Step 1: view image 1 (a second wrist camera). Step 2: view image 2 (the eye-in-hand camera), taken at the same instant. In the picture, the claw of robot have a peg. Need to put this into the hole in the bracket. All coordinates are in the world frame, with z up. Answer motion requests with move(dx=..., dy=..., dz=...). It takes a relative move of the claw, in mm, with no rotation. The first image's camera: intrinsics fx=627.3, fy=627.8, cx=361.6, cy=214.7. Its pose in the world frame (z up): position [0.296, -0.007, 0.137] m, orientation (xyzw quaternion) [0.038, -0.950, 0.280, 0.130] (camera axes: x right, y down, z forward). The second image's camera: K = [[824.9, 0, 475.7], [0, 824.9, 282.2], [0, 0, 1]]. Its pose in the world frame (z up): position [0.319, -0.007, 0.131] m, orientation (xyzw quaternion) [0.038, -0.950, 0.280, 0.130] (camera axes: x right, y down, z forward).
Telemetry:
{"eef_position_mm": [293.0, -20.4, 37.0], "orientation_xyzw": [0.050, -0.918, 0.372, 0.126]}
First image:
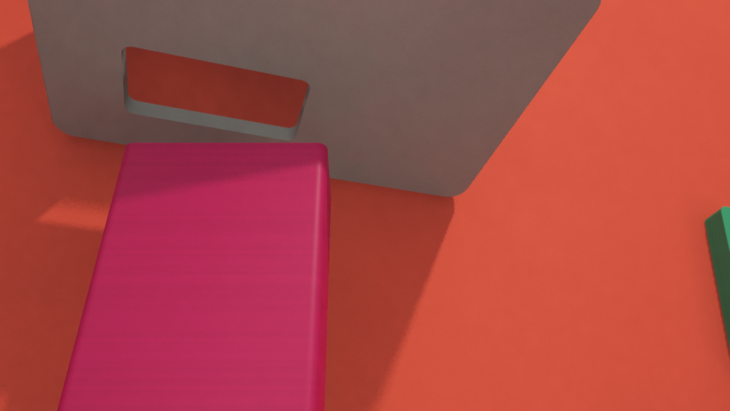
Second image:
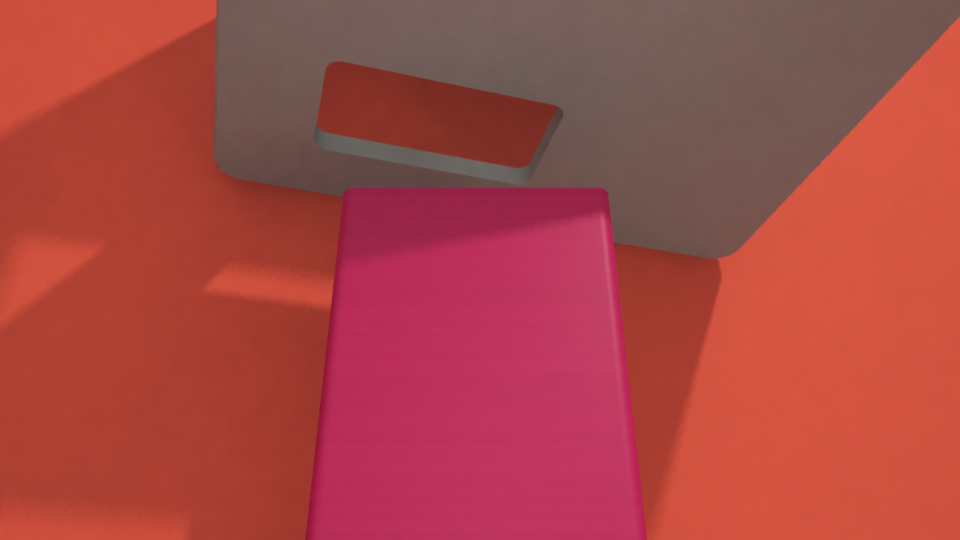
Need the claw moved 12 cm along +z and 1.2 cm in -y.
move(dx=0.0, dy=-12.0, dz=120.0)
